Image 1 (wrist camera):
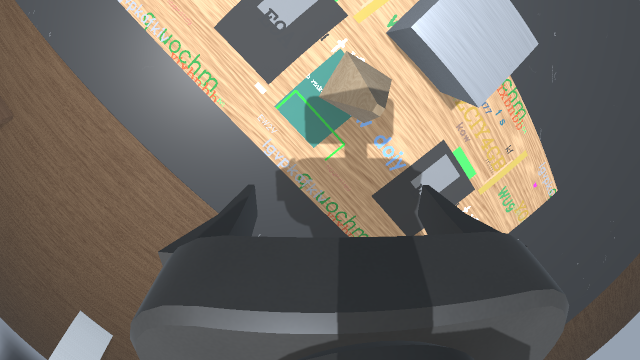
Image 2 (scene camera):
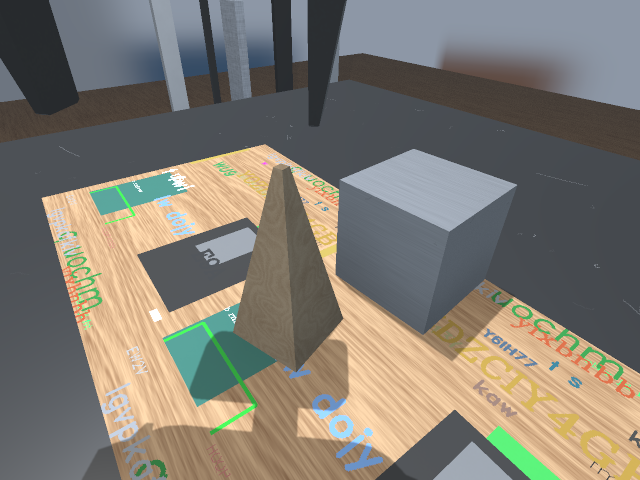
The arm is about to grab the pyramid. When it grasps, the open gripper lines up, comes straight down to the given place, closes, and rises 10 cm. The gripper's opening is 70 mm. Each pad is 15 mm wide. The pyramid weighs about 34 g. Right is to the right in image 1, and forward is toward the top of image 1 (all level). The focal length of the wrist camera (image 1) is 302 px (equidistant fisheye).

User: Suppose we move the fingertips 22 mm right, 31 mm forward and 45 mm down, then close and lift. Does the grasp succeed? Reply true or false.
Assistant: true

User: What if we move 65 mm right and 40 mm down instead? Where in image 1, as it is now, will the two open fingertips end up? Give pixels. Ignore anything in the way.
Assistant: (388, 164) and (496, 166)

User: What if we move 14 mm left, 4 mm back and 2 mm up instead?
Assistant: (225, 209) and (389, 210)

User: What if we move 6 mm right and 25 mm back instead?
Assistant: (275, 247) and (423, 245)
